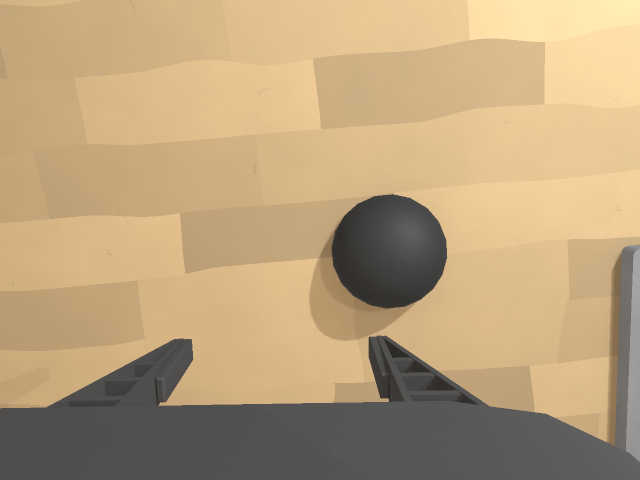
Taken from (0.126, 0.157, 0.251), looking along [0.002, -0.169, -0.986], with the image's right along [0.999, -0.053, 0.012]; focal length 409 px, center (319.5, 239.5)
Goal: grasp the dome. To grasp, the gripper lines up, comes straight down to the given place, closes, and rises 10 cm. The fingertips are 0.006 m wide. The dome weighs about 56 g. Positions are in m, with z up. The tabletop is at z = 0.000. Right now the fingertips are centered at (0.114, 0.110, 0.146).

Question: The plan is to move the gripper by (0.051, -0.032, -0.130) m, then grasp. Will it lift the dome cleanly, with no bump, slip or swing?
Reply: No

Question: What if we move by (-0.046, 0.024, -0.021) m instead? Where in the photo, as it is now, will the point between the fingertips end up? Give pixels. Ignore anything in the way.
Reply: (135, 256)

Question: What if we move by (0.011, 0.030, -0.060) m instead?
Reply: (314, 213)

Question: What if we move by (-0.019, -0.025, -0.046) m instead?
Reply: (245, 360)

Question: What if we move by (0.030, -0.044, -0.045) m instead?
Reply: (372, 398)

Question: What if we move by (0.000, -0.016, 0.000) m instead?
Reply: (285, 402)

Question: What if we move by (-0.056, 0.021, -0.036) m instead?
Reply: (126, 256)

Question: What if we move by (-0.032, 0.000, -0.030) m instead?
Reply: (195, 316)

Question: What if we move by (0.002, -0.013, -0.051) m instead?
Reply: (299, 322)
